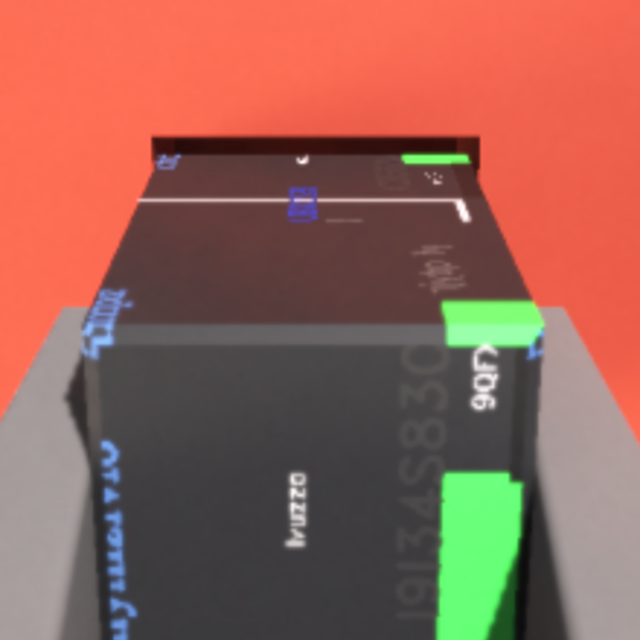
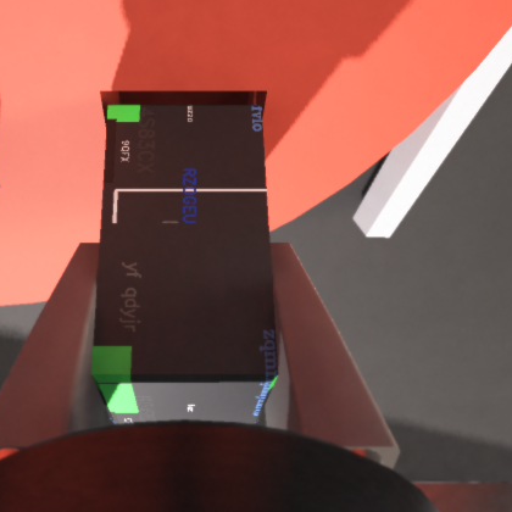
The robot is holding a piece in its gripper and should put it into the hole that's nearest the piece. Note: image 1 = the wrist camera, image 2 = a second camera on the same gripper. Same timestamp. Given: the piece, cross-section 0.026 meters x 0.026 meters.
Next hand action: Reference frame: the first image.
It's lined up and straight, so push it straight in.

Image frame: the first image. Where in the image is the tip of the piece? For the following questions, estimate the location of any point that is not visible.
(313, 300)

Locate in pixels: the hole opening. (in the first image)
(315, 295)

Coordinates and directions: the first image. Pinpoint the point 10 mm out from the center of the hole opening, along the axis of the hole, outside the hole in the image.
(315, 329)

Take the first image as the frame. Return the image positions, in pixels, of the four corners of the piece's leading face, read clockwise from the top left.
(171, 163), (454, 163), (445, 427), (181, 427)

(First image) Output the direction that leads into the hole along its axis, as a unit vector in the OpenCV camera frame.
[0.00, -0.38, 0.92]

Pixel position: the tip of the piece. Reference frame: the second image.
(184, 149)

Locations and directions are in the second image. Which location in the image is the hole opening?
(183, 143)

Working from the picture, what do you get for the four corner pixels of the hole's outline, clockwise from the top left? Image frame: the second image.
(99, 90), (267, 90), (251, 186), (115, 186)

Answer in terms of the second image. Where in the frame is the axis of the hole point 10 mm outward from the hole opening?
(183, 188)

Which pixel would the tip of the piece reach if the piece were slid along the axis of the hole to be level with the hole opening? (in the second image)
(184, 143)

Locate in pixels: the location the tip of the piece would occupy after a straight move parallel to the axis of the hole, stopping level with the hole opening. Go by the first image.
(313, 295)
